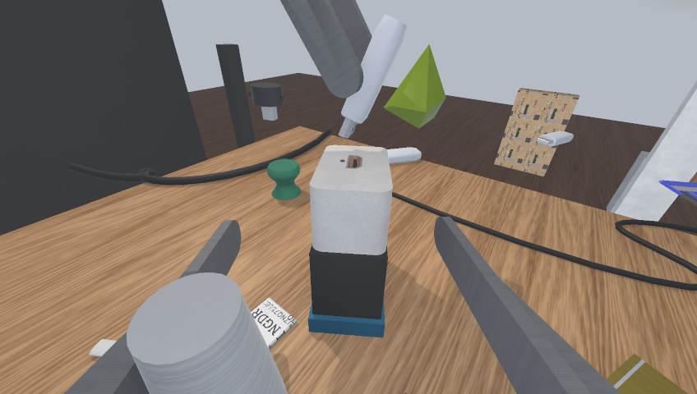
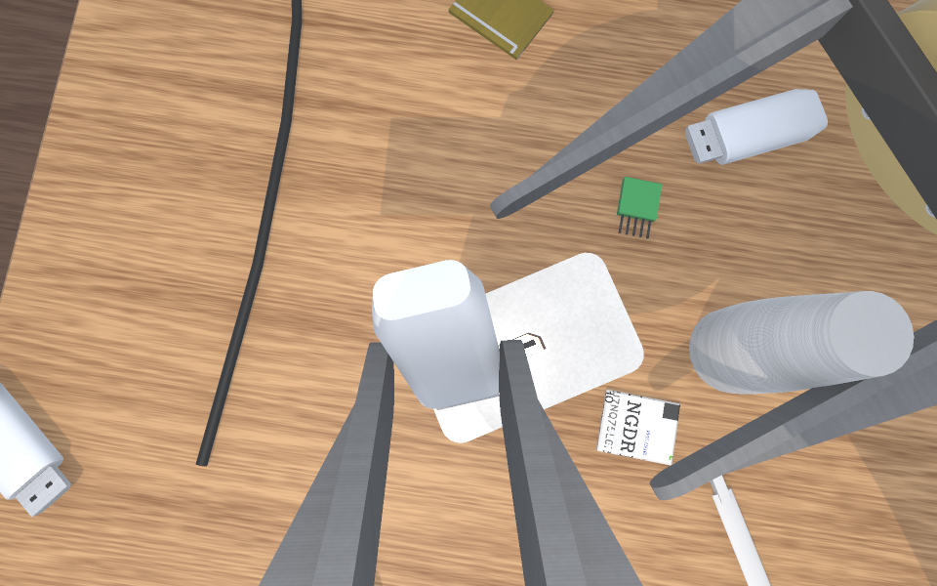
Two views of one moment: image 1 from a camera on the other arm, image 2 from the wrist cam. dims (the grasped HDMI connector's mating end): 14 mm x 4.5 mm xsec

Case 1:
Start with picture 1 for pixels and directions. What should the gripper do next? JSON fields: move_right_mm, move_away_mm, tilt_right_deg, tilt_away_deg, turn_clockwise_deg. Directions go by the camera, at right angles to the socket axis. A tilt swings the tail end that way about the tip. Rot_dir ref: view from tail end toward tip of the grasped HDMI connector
{"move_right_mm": 4.1, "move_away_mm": -13.8, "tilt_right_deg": -22, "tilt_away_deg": 5, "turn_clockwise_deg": -10}
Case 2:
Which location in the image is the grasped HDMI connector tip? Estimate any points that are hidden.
(346, 133)
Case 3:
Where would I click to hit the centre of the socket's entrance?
(354, 161)
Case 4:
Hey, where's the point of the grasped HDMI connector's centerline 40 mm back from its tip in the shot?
(385, 44)
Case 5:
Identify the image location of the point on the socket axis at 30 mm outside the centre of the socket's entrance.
(357, 88)
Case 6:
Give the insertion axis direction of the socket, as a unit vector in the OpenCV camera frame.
[-0.02, 0.88, 0.47]
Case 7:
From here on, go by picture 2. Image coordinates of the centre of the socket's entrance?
(513, 350)
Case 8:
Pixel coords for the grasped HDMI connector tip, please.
(466, 394)
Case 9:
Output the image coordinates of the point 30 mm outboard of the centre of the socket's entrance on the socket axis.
(517, 347)
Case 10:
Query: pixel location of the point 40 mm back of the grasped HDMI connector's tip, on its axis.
(431, 314)
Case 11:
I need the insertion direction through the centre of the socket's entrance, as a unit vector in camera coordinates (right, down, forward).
[0.05, 0.11, 0.99]
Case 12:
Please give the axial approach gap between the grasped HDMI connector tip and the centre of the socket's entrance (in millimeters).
8.6 mm
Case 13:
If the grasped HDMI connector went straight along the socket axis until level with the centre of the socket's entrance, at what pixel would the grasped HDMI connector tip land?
(468, 392)
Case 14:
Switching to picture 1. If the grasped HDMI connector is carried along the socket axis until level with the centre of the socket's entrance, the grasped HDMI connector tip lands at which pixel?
(346, 151)
